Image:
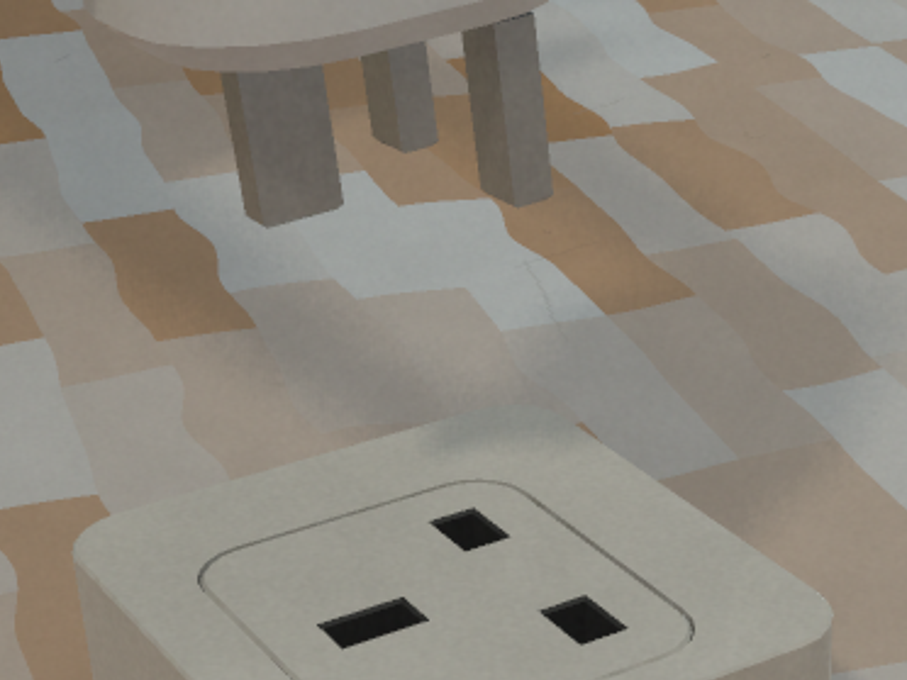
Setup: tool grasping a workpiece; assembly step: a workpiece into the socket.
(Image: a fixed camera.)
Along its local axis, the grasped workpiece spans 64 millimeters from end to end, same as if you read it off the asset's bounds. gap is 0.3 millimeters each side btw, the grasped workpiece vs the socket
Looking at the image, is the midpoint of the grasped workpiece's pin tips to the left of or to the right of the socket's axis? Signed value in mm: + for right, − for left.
-4.0
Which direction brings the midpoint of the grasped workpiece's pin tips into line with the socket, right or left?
right
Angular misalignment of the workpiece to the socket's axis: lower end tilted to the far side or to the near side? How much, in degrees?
2° to the near side
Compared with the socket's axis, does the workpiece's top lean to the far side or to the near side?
far side
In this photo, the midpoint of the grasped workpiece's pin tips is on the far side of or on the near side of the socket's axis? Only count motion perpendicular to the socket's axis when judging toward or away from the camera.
far side
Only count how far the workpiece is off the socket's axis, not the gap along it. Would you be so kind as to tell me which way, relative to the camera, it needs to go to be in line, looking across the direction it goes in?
Toward the camera
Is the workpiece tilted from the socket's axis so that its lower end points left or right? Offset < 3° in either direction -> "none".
right
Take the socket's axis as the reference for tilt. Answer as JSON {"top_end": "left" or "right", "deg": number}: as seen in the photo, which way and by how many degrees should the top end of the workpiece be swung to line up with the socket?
{"top_end": "right", "deg": 4}
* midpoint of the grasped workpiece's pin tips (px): (369, 194)
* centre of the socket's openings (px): (441, 600)
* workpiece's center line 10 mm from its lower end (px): (353, 86)
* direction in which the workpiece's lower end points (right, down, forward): [0.09, 0.85, 0.53]
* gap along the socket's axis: 38.1 mm
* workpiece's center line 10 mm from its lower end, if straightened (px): (360, 87)
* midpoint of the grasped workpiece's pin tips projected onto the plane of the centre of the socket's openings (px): (397, 556)
